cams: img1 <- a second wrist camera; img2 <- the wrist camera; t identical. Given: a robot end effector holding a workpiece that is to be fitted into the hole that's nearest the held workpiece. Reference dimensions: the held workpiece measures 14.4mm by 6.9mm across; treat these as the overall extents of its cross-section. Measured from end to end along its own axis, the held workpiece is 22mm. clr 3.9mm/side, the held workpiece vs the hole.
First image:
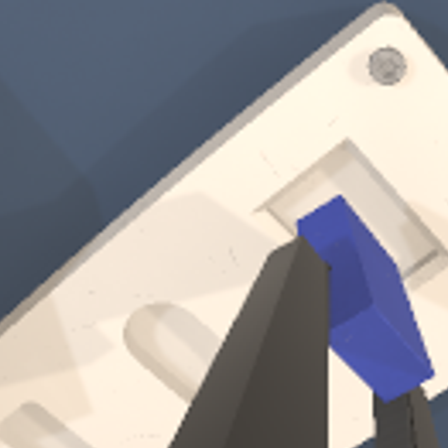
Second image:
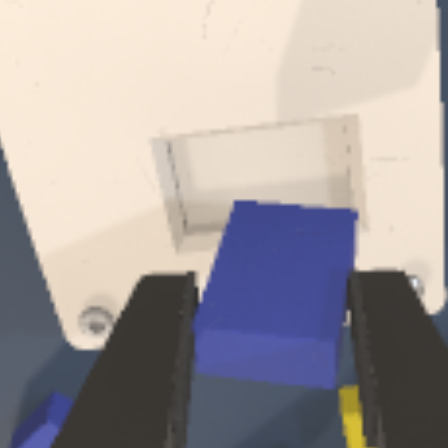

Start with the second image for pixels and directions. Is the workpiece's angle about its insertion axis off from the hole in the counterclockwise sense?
No.
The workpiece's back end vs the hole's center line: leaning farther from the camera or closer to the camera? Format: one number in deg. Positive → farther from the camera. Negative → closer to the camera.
0.5
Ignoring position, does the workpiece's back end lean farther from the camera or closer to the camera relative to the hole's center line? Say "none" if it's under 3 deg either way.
none
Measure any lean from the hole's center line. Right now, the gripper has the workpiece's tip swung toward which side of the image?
Right
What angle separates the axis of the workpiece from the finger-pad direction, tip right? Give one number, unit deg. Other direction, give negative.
10.2
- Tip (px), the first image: (347, 242)
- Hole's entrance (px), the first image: (355, 238)
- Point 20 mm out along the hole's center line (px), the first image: (366, 315)
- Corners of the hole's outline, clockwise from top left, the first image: (265, 215), (346, 152), (441, 259), (363, 315)
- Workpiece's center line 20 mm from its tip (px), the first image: (377, 347)
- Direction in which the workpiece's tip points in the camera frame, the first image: [-0.16, -0.55, 0.82]
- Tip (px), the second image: (296, 227)
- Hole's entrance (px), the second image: (262, 187)
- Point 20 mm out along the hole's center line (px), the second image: (264, 293)
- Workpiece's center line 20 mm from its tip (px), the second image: (267, 347)
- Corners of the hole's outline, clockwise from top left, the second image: (164, 147), (346, 126), (355, 224), (185, 243)
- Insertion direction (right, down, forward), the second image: [0.00, -0.52, 0.85]
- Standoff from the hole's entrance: 7.7 mm
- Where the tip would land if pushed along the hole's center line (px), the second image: (293, 190)
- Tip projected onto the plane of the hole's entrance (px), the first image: (344, 216)
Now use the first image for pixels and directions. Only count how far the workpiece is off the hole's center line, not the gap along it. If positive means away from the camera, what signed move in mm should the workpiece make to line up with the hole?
+3.7 mm
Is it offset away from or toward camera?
Toward
